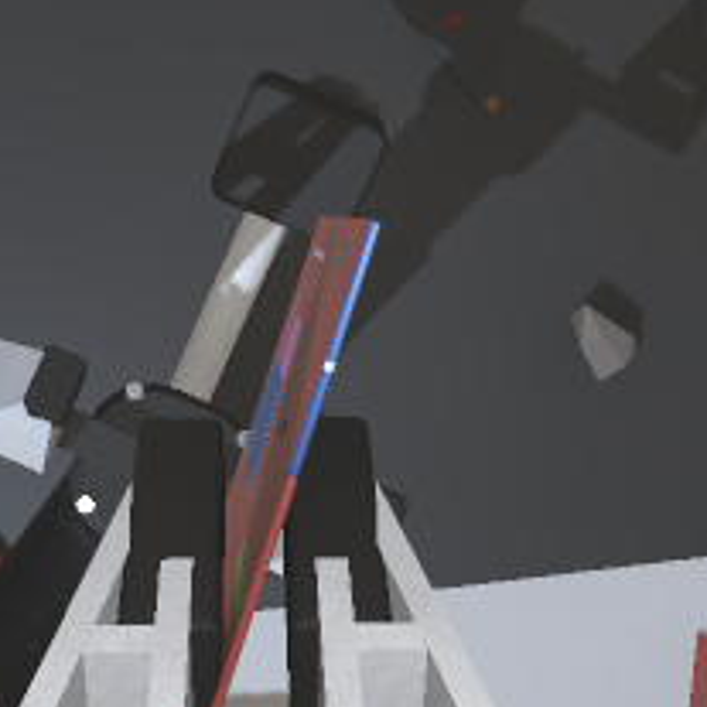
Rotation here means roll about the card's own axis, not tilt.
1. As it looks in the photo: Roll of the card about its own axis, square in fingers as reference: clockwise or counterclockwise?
clockwise
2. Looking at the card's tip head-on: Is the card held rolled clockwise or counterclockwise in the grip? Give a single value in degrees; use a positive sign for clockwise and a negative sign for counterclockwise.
-18.8
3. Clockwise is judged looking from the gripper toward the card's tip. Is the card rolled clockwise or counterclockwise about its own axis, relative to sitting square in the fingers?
clockwise
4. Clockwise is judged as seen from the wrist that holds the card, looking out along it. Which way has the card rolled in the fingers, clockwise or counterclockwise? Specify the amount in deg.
clockwise, 18.8°
